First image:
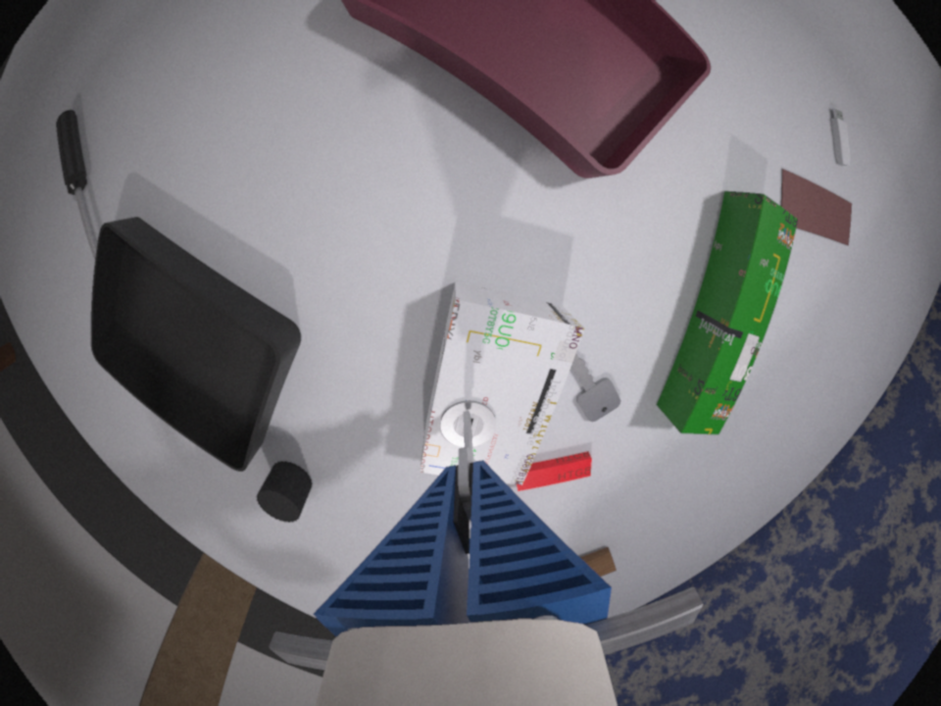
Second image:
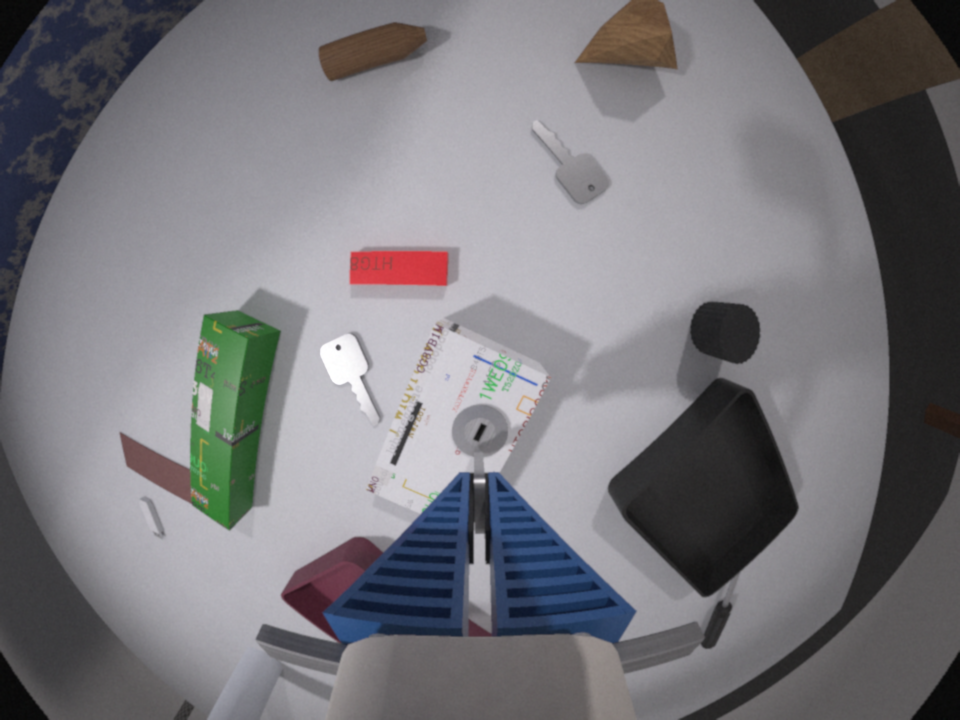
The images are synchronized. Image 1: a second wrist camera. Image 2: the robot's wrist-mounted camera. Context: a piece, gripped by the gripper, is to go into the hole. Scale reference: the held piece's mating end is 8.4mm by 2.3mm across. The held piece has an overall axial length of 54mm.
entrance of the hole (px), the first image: (468, 425)
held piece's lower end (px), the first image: (467, 413)
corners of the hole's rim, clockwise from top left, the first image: (467, 417), (473, 418), (469, 433), (463, 432)
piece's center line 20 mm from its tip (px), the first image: (468, 445)
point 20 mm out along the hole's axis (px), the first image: (470, 453)
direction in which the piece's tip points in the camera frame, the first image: [-0.03, -0.49, 0.87]
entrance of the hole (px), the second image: (479, 432)
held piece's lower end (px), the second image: (477, 450)
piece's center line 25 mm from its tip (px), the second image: (478, 472)
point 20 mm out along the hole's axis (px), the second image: (479, 451)
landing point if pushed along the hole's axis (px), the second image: (477, 448)
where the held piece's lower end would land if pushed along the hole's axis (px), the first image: (467, 411)
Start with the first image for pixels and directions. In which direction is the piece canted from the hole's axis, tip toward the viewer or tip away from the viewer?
toward
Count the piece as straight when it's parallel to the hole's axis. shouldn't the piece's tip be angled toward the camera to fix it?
no
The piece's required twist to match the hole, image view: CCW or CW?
CW
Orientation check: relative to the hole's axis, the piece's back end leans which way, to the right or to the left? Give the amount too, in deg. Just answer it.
1.0° left
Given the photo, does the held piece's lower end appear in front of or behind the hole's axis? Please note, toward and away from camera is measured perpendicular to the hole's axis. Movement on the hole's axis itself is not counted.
in front
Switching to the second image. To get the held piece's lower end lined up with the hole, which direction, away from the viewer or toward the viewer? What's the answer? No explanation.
toward
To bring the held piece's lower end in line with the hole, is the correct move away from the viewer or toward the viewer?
toward
